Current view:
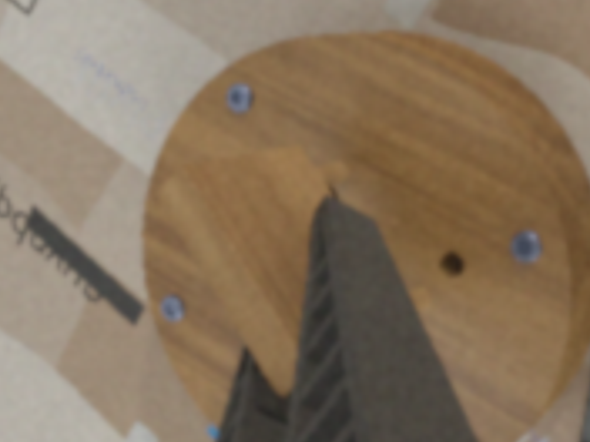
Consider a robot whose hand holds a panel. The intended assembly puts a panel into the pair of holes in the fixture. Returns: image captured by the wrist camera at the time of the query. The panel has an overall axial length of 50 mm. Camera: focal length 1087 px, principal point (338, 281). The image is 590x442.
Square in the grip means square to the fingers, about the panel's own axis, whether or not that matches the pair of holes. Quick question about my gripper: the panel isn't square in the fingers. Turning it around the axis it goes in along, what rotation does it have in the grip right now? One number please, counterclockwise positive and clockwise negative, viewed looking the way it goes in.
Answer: -14.8°
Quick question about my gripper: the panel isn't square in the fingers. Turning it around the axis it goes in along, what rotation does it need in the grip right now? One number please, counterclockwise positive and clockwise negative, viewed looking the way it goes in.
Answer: 14.8°
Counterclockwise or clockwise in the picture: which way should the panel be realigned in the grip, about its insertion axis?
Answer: counterclockwise
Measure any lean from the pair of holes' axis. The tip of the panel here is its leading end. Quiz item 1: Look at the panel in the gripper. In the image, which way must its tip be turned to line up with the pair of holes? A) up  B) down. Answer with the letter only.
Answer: A
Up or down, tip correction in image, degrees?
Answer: Up 3.2°
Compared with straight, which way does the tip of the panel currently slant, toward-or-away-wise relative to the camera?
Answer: Toward the camera
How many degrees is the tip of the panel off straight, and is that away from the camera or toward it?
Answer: 5.3°, toward the camera
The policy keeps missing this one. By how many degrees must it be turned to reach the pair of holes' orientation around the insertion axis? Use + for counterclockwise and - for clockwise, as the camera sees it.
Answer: 28.1°
